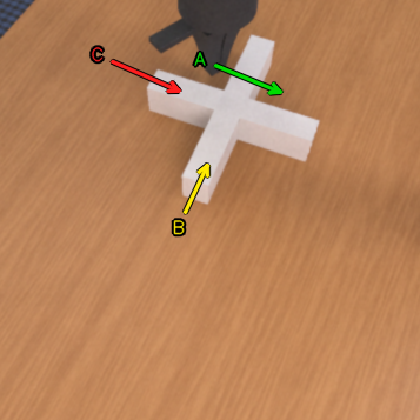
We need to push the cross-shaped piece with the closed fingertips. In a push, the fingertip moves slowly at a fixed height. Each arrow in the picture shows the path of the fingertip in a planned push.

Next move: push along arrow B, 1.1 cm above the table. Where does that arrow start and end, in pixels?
From (185, 212) to (207, 165)

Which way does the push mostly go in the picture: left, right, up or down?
up

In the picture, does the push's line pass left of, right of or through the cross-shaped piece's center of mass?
Through it

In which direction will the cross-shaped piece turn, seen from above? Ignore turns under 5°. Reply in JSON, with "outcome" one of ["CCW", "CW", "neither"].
{"outcome": "neither"}
